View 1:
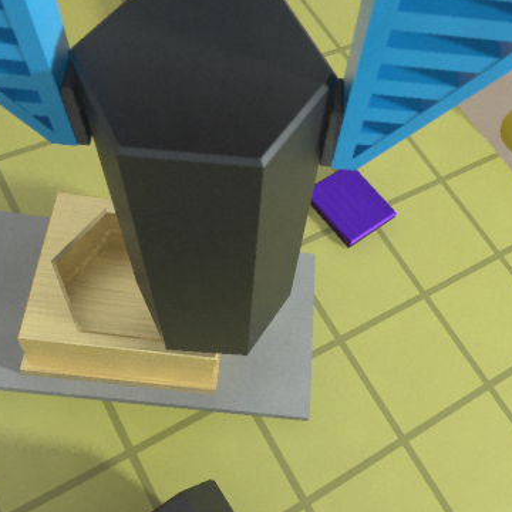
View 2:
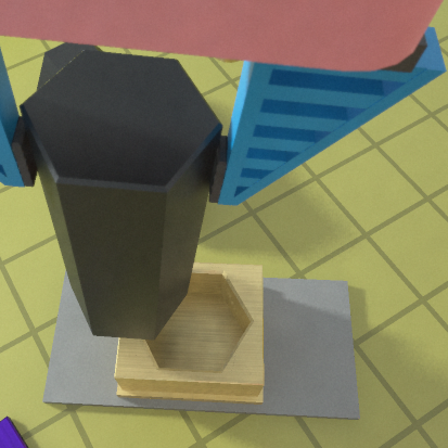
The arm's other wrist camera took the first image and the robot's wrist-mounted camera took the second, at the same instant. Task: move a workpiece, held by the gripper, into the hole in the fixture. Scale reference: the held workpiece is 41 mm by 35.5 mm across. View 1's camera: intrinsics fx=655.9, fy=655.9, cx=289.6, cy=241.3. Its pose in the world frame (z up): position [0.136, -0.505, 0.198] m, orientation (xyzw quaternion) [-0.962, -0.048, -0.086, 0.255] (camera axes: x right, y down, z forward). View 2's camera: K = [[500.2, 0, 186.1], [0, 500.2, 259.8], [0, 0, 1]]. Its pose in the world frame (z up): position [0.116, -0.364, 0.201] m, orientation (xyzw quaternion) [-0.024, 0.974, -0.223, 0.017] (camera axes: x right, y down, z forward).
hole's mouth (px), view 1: (133, 271)
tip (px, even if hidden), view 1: (214, 289)
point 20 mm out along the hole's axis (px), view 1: (132, 236)
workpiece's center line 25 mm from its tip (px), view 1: (212, 247)
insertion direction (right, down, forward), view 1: [-0.19, 0.48, 0.86]
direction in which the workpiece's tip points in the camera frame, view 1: [-0.08, 0.46, 0.88]
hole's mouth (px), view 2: (191, 318)
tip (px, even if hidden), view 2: (129, 290)
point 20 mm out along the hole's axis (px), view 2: (191, 297)
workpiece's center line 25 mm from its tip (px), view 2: (127, 257)
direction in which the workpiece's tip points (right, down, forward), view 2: [-0.08, 0.46, 0.88]
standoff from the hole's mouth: 0.0082 m
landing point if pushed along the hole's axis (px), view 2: (132, 299)
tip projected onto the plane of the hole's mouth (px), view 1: (211, 302)

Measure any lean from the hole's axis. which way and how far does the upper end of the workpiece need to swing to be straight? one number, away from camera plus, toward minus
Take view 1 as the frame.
+2°

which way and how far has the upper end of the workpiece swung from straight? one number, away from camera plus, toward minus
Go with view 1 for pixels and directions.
-2°

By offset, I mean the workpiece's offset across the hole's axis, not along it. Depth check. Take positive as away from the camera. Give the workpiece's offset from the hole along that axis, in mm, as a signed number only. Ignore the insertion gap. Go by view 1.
-7.6

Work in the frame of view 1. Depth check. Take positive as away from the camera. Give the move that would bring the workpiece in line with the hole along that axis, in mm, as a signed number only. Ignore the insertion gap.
+7.6
